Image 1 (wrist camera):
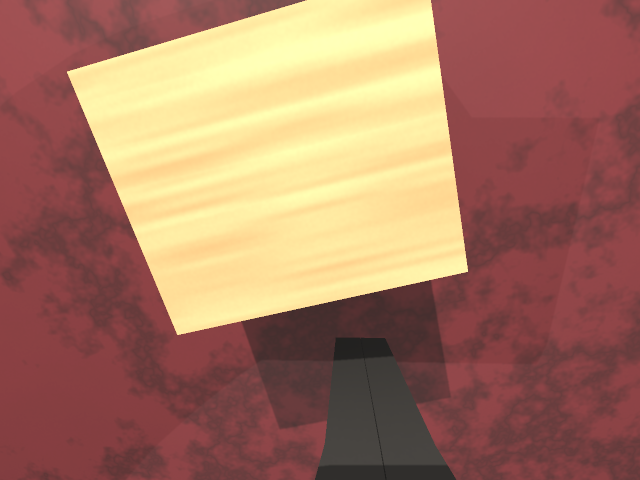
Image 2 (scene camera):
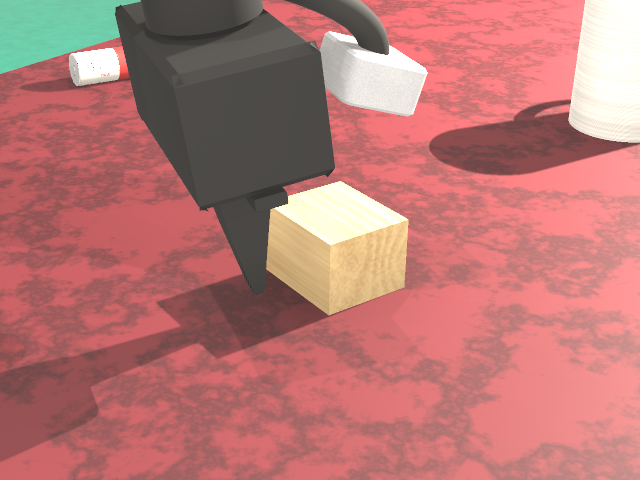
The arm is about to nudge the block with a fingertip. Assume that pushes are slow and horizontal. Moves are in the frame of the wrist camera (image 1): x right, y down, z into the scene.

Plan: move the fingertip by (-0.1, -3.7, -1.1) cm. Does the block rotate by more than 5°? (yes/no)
yes

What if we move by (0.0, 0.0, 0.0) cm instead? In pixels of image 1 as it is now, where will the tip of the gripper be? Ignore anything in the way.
(358, 342)

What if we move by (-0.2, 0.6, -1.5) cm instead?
(358, 386)

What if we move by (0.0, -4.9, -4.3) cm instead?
(390, 113)

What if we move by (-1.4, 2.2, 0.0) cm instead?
(309, 418)

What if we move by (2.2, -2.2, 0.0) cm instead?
(436, 264)
